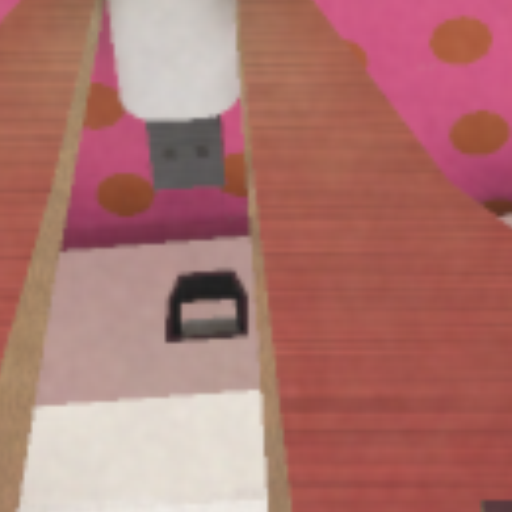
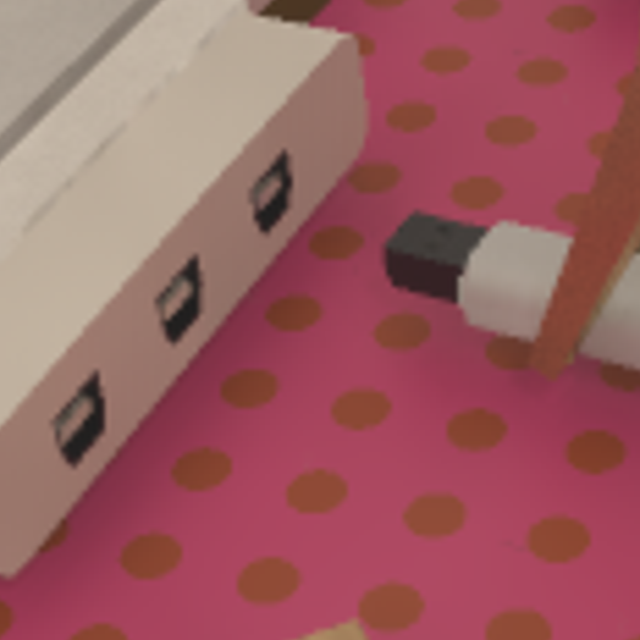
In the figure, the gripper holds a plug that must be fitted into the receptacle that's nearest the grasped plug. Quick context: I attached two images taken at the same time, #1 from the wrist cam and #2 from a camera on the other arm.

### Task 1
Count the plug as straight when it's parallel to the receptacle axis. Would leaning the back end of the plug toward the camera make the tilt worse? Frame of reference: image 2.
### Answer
Yes
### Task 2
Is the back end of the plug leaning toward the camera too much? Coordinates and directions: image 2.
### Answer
Yes
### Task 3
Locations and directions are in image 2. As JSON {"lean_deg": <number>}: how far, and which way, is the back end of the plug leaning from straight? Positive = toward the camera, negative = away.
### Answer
{"lean_deg": 2}
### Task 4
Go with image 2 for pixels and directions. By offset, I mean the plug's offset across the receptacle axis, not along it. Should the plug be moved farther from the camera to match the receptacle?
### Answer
No
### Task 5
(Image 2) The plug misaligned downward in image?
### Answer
Yes
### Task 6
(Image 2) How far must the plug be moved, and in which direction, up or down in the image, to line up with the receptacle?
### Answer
3 mm up
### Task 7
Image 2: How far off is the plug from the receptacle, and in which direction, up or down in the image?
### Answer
3 mm down
